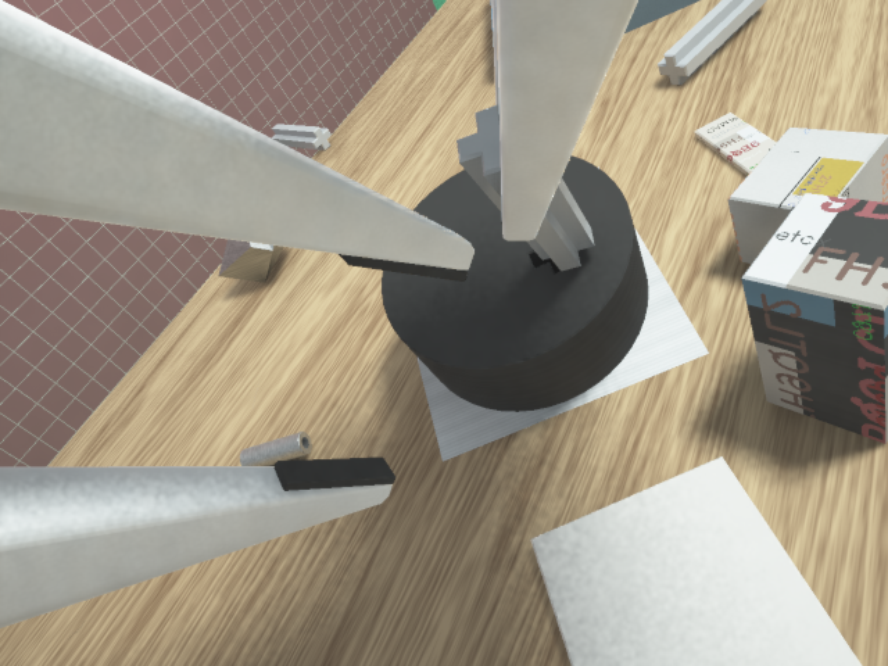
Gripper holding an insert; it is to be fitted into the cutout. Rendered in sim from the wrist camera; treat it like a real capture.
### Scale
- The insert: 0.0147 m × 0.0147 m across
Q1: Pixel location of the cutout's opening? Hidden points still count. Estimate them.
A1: [555, 249]
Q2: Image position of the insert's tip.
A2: [567, 245]
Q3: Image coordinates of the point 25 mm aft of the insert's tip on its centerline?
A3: [541, 209]
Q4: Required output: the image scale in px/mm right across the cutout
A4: 3.6
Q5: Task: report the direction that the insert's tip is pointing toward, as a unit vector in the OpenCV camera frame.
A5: [0.43, 0.25, 0.87]
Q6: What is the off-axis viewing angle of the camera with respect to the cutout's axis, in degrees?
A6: 39.2 degrees
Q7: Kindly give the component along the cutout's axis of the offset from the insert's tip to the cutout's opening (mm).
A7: 4 mm
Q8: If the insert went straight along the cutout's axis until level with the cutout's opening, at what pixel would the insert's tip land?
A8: [570, 252]
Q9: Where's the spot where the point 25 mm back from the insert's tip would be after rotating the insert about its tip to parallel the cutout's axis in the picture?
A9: [542, 186]
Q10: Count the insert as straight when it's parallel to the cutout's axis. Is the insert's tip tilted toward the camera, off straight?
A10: No.
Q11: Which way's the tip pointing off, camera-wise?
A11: Away from the camera.
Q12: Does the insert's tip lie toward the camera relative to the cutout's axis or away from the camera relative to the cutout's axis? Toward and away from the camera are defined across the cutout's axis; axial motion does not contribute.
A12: toward
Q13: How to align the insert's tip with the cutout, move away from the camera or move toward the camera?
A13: away
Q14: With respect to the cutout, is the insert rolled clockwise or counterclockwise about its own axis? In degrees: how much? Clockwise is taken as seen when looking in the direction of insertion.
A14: clockwise, 14.3 degrees
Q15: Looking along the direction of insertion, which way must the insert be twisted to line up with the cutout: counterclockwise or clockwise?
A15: counterclockwise
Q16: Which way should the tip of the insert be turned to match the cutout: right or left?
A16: Left
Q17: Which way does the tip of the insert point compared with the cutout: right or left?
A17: Right
